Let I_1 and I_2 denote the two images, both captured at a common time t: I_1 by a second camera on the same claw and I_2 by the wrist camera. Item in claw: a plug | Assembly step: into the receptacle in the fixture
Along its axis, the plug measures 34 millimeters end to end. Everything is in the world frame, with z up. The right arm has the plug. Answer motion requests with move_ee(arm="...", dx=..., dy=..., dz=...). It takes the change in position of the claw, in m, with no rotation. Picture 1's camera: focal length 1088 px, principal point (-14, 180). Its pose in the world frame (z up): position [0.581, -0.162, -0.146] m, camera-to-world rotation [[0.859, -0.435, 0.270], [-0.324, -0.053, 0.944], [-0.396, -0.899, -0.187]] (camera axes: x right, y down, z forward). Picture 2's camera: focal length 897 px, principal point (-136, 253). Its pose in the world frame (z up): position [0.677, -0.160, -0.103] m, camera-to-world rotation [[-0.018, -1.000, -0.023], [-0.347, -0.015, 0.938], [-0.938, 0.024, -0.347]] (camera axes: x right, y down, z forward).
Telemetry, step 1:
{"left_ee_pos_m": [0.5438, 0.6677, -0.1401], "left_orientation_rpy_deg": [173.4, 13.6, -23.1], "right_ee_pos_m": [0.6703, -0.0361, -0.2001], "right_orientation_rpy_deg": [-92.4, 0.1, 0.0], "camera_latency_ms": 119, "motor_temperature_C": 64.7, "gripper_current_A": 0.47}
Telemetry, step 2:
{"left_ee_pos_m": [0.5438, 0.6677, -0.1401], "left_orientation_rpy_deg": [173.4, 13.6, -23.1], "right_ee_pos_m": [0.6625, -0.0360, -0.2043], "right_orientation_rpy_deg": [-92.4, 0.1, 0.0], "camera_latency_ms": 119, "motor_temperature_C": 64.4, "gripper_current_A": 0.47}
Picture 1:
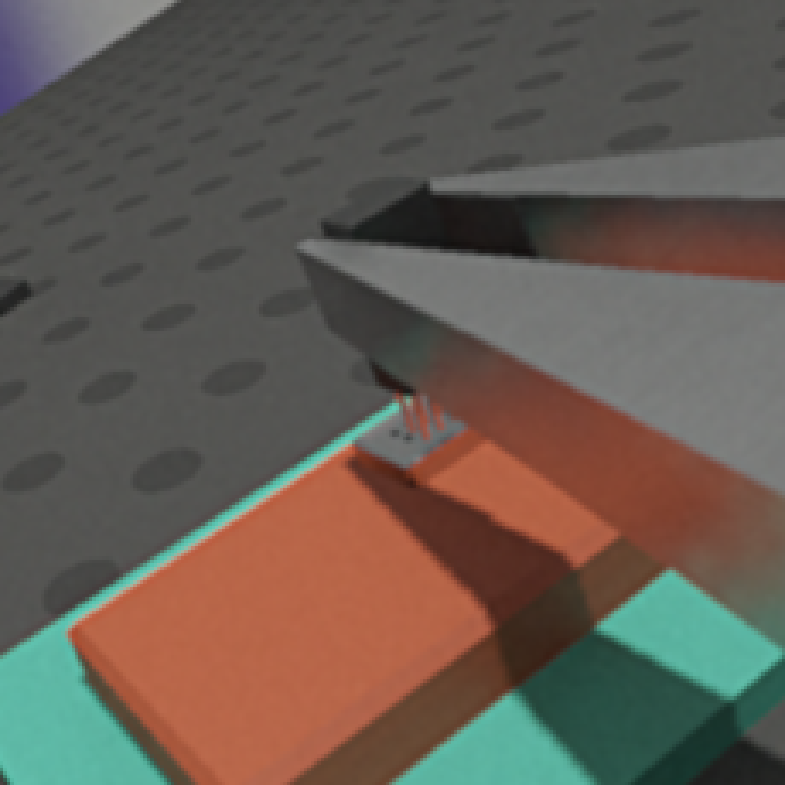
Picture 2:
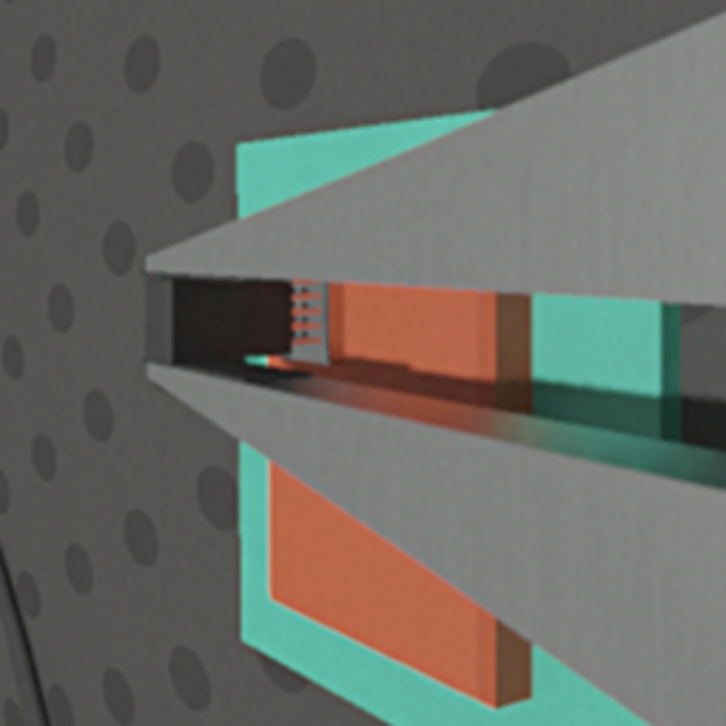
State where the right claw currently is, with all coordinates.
[0.6625, -0.0360, -0.2043]
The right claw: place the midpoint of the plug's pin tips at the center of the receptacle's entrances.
move_ee(arm="right", dx=0.0004, dy=0.0046, dz=-0.0017)
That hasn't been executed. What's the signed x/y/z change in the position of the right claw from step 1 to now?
[-0.0078, 0.0001, -0.0042]
